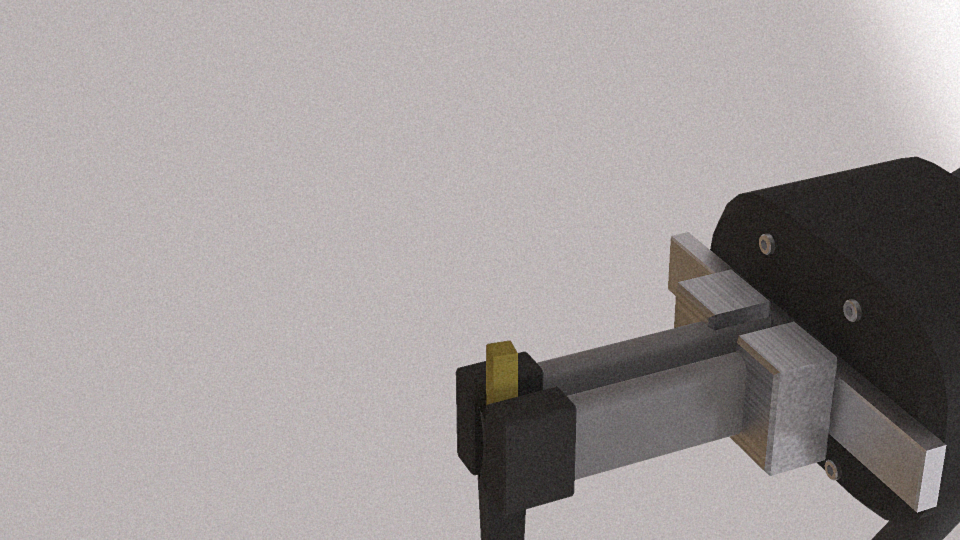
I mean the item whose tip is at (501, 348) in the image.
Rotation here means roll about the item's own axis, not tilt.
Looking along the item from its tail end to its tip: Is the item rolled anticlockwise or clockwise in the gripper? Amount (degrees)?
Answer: 9° anticlockwise
